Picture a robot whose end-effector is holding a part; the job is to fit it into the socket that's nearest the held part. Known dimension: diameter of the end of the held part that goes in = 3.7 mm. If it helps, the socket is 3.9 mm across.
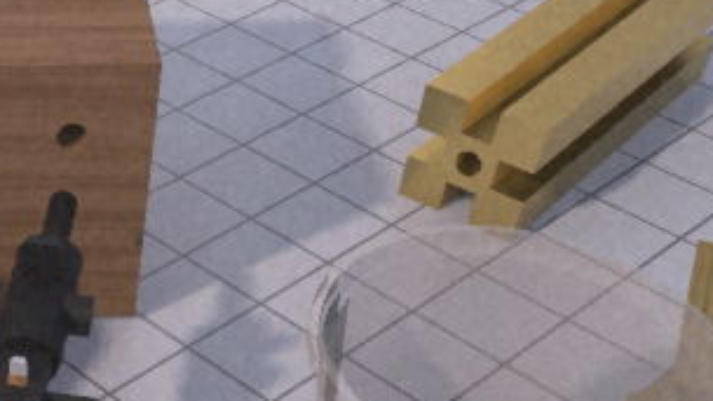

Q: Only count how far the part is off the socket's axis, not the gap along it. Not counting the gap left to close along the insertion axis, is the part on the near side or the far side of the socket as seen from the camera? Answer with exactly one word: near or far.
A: far
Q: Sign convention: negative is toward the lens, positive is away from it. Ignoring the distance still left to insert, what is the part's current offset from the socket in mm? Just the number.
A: 3.7
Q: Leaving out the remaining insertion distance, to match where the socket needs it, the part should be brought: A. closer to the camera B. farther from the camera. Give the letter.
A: A
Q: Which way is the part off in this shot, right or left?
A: It's off to the left.
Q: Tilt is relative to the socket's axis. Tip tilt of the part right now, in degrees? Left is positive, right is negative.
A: -12°
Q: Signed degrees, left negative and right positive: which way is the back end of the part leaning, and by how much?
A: -12°
